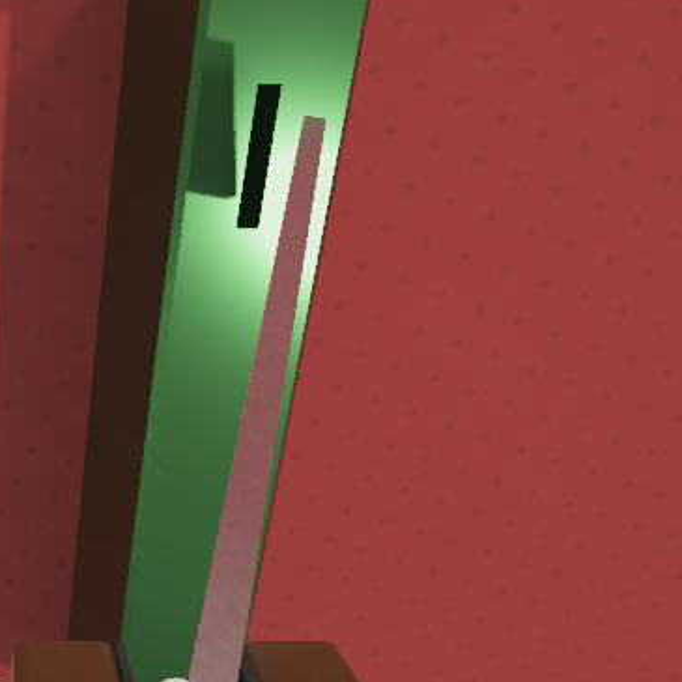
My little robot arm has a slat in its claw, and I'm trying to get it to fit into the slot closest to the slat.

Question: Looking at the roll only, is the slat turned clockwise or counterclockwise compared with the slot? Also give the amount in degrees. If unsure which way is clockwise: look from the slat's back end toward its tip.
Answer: Counterclockwise, 1°
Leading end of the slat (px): [300, 187]

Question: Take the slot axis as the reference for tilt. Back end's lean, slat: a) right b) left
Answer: b
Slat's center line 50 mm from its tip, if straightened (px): [502, 368]
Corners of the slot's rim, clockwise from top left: [257, 84], [281, 84], [258, 228], [235, 228]
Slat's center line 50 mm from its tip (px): [257, 417]
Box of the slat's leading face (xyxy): [276, 114, 326, 254]
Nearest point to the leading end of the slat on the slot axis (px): [290, 188]

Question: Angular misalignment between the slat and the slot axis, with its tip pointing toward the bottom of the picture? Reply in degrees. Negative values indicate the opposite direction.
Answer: -12

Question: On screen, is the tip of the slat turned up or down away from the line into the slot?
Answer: up
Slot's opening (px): [258, 158]
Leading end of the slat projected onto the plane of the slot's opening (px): [266, 158]

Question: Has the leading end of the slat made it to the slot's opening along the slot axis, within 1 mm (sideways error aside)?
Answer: No
